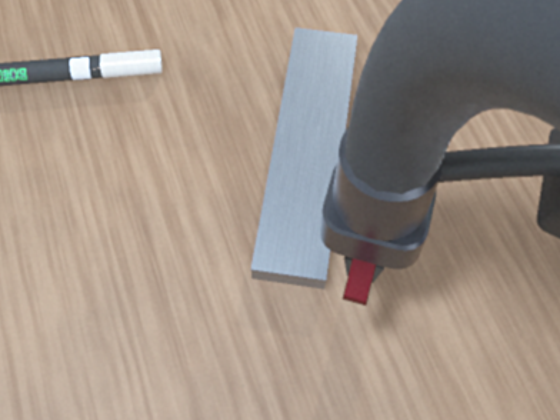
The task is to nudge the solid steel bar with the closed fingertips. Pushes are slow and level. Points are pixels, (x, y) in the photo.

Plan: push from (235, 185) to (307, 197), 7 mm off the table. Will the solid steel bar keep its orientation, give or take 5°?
No.
